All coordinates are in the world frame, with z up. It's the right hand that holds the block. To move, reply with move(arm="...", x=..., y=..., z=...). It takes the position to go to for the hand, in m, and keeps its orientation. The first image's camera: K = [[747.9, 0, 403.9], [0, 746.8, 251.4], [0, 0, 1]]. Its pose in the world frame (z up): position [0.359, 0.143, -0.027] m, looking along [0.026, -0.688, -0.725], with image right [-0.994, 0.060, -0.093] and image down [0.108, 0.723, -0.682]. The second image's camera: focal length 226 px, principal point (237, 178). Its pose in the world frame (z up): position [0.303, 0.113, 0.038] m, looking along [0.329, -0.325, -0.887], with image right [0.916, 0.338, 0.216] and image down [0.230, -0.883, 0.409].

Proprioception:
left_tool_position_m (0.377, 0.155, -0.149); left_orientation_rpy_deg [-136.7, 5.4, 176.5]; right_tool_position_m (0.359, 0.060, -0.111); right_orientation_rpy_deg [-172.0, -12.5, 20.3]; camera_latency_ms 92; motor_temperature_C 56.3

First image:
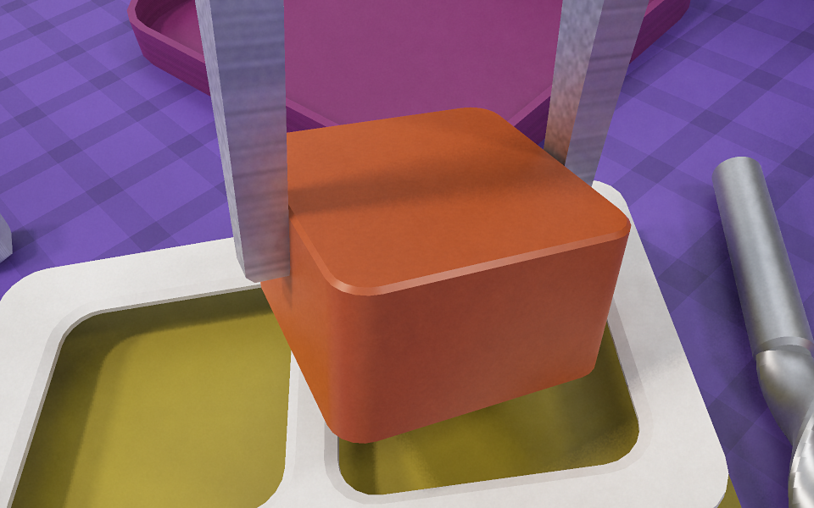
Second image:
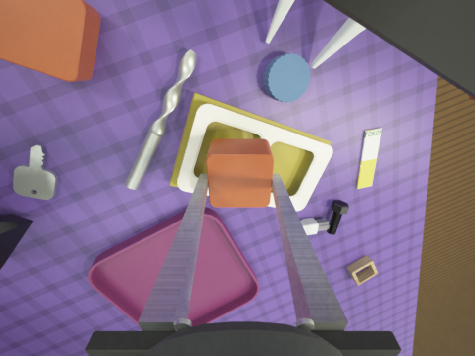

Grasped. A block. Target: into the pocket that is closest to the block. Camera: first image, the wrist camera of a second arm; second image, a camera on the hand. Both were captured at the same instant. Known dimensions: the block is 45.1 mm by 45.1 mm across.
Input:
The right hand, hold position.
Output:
move(arm="right", x=0.359, y=0.060, z=-0.111)
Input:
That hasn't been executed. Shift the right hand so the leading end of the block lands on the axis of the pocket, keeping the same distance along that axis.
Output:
move(arm="right", x=0.351, y=0.061, z=-0.110)
